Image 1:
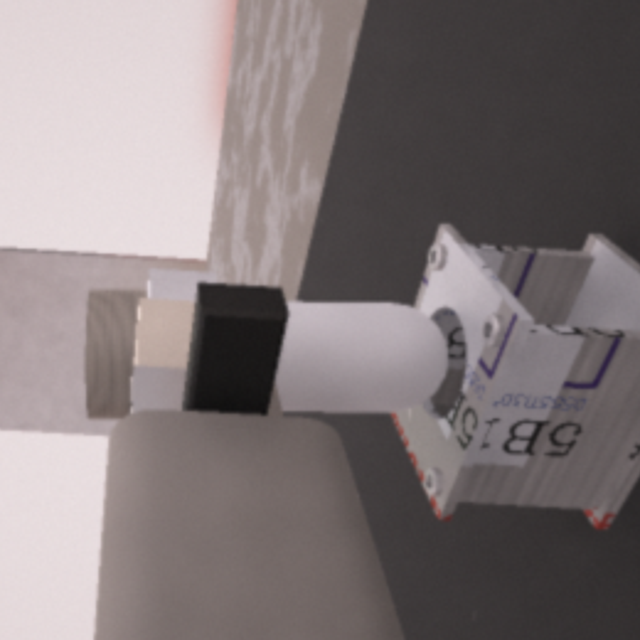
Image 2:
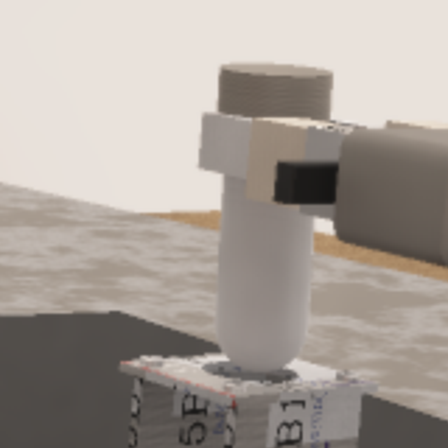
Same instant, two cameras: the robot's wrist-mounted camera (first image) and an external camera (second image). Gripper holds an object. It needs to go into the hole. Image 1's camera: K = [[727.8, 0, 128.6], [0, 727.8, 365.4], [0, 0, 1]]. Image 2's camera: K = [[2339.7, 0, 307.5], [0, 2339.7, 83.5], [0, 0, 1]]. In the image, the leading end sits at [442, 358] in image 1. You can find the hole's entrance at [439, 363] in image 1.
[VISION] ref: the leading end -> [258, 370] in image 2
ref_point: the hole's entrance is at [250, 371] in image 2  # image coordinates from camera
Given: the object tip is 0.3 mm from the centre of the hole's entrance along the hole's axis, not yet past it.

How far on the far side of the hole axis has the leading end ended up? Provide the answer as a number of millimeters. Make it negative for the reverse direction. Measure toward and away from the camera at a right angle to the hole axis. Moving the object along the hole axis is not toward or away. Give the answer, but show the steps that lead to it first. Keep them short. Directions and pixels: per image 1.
Image 1: leading end at [442, 358], hole at [439, 363]
Image 2: leading end at [258, 370], hole at [250, 371]
Let g be the gap along the axis, d the offset away from image 1's camera, and s the offset downward in image 1
s ≈ -1.0 mm
In image 1 it looks -0.5 mm out along the axis: 0.92 g + 0.4 d = -0.5
In image 2 it looks 2.0 mm across the axis (right is positive): -0.97 d - 0.26 s = 2.0
Solving: g = 0.2 mm, d = -1.8 mm
=> -1.8
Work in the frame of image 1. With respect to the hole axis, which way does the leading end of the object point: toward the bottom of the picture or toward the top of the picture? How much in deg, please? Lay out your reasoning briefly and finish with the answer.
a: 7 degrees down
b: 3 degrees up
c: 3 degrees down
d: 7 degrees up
Leading end at [442, 358]
50 mm back along its center line: [205, 355]
If it were straight, that would be at [206, 344]
The difference has a component of 11.2 px toward the bottom of the picture
At about 4.73 px/mm, that's 11.2 / 4.73 = 2.4 mm
Its back end leans asin(2.4 / 50) = 3° that way, so its leading end points toward the top of the picture
=> b
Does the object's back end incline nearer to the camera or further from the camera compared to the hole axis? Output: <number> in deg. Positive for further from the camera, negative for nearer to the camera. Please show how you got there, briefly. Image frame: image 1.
If it were straight, the object would be seen about 66° from end-on
It's seen about 67° from end-on
Its back end leans 67 - 66 = 1° further from the camera, so its leading end points nearer to the camera
=> 1
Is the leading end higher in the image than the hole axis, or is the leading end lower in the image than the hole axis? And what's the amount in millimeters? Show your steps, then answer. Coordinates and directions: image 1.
Leading end at [442, 358], hole at [439, 363]
Gap along the axis ≈ 0.3 mm
Pushed straight in, it lands at [443, 358]
Its miss has a component of 4.6 px toward the top of the picture
Scale that way ≈ 4.7 px/mm
Offset = 4.6 / 4.7 = 1.0 mm
=> 1.0 mm higher
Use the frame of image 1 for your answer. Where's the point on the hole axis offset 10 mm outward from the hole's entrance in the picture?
[393, 360]
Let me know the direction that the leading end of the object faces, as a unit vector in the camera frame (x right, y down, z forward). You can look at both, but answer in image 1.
[1.00, 0.01, -0.01]
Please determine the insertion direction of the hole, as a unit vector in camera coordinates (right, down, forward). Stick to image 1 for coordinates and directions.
[1.00, 0.06, 0.01]
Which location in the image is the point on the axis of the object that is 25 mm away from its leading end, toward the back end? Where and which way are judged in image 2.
[264, 270]
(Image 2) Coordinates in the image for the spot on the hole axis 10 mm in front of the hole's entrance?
[254, 331]
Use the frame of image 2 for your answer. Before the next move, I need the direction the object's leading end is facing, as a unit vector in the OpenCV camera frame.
[-0.06, 0.99, 0.11]
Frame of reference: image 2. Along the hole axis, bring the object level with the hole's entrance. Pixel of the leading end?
[258, 371]
